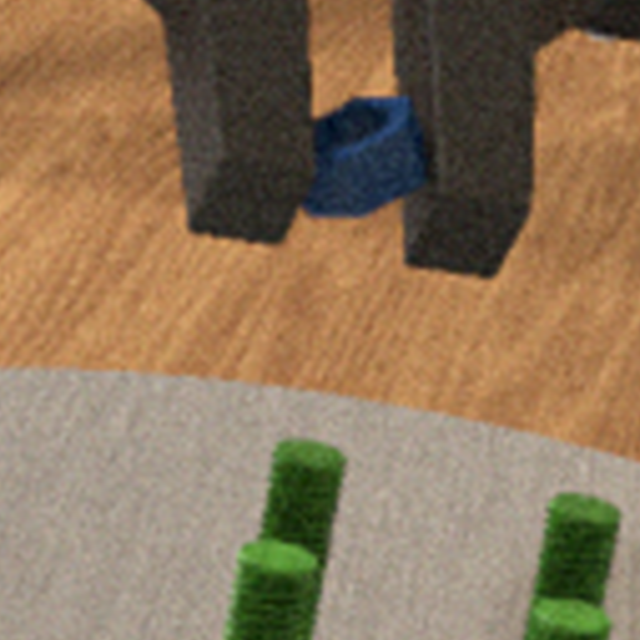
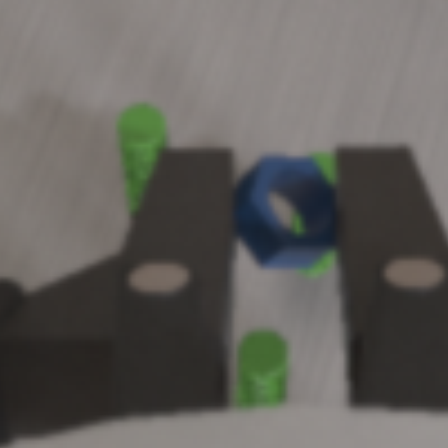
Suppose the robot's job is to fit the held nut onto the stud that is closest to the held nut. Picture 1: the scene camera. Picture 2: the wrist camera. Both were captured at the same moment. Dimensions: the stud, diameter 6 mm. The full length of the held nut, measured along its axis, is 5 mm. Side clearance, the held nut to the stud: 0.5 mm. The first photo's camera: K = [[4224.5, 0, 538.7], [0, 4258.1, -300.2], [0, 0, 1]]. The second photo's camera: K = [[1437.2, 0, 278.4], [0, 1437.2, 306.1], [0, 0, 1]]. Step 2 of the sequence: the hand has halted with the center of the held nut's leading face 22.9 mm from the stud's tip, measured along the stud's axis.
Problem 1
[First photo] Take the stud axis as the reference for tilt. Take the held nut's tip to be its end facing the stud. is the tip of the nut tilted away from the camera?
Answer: yes
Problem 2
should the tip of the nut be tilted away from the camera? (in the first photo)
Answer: no
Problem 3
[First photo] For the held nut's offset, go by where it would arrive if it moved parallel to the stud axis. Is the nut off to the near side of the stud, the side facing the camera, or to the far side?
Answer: near
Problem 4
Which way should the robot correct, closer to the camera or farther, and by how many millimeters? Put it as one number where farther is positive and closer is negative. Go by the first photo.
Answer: +4 mm
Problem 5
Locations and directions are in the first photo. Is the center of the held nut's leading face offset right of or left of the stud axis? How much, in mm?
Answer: Right, 1 mm
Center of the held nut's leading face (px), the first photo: (369, 186)
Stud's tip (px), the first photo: (311, 451)
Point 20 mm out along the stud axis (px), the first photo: (356, 206)
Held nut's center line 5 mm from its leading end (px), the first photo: (348, 129)
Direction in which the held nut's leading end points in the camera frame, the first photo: [0.31, 0.90, 0.30]
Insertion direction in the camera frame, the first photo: [-0.18, 0.97, 0.15]
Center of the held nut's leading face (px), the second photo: (271, 224)
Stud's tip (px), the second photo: (263, 352)
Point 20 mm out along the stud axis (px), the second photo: (267, 275)
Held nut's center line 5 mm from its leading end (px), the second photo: (299, 202)
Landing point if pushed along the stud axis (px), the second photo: (266, 317)
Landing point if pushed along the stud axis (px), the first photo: (316, 470)
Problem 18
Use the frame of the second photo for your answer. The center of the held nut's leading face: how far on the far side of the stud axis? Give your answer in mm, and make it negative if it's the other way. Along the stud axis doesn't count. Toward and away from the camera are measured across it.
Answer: 4
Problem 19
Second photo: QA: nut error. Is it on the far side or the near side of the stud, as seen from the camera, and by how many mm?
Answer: Far side, 4 mm
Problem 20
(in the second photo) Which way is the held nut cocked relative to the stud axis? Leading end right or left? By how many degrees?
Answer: Left, 30°
